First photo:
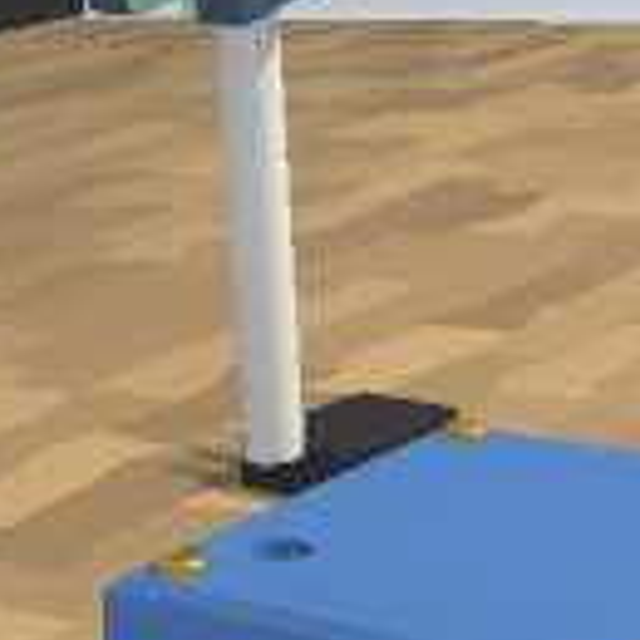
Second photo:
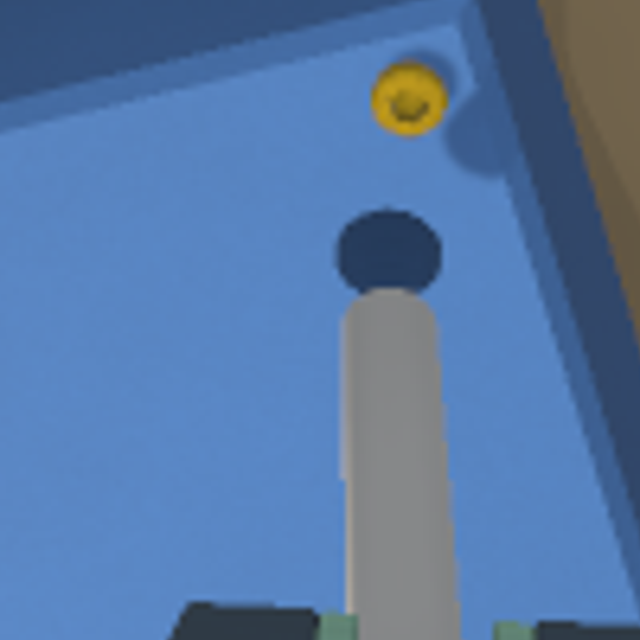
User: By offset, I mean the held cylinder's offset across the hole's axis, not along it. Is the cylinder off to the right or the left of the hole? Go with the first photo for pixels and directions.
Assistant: It's off to the left.
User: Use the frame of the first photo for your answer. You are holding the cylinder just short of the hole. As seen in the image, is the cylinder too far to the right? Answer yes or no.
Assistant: No
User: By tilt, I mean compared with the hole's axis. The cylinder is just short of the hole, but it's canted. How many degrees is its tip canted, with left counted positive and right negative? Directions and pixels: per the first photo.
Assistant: -5°
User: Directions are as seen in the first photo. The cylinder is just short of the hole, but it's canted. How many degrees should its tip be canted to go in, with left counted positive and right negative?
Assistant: +5°
